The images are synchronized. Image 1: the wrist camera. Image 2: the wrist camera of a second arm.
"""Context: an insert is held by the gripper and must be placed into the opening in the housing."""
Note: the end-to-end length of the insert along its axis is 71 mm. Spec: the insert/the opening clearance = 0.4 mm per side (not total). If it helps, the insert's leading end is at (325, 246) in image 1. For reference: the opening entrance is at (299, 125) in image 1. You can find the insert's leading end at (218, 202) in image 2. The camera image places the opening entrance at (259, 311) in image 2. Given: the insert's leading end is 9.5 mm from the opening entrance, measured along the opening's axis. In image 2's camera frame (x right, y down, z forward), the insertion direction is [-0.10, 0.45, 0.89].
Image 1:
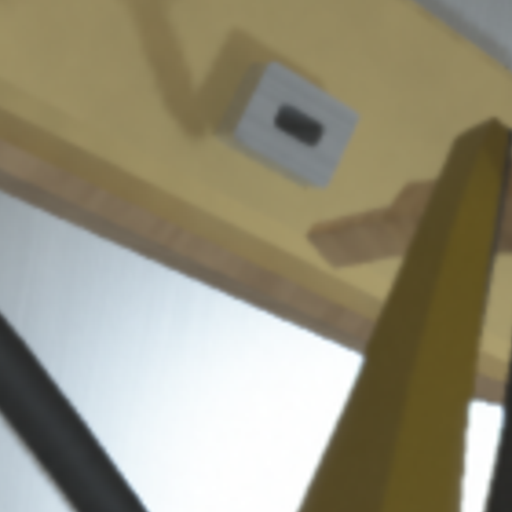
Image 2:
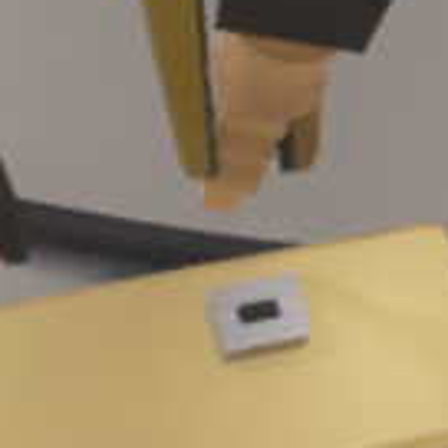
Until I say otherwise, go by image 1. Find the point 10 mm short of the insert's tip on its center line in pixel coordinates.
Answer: (393, 231)

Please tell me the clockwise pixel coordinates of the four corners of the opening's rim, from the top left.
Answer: (283, 100), (326, 126), (315, 150), (270, 124)

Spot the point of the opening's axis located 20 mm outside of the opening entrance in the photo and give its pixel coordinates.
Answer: (409, 123)

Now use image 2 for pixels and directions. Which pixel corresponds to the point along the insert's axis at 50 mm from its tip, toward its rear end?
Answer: (283, 29)

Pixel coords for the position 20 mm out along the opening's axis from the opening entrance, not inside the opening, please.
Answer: (281, 237)

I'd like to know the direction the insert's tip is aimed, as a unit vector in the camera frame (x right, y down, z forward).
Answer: [-0.11, 0.23, 0.97]

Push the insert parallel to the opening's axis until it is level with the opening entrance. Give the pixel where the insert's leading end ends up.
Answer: (211, 238)

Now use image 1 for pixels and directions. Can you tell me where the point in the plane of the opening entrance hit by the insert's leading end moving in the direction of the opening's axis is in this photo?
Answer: (275, 241)

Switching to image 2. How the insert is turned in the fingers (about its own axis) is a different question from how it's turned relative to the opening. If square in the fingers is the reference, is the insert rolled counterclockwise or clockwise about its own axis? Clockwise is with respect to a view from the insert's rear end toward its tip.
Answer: Clockwise

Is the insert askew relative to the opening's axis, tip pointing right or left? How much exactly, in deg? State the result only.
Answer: Left, 3.9°

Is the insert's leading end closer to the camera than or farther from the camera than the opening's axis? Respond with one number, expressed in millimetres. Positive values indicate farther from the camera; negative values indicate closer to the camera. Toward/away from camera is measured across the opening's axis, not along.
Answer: 9.2

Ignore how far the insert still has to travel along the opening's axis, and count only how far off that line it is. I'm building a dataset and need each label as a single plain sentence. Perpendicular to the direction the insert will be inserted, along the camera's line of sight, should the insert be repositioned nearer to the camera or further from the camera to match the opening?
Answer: It should be repositioned nearer to the camera.

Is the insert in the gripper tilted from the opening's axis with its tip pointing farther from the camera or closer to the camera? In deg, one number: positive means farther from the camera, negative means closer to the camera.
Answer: 12.7

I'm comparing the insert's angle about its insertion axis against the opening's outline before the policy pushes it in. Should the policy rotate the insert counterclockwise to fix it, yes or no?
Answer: Yes.

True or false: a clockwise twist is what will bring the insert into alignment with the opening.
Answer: False

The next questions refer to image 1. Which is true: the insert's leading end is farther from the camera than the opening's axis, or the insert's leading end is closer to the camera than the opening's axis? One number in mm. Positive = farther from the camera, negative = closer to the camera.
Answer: -2.0

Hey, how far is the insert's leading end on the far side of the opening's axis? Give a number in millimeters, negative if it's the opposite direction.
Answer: -2.0
